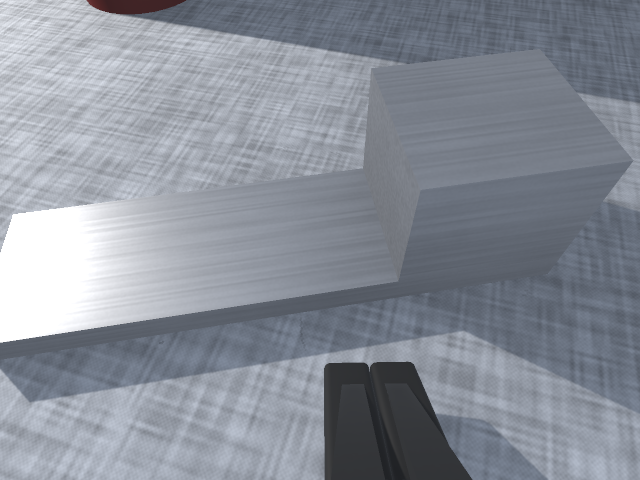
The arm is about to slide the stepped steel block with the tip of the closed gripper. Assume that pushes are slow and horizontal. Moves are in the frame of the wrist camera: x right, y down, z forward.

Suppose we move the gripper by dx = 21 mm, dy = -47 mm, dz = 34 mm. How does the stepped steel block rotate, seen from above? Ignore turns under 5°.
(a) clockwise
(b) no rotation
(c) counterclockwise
c
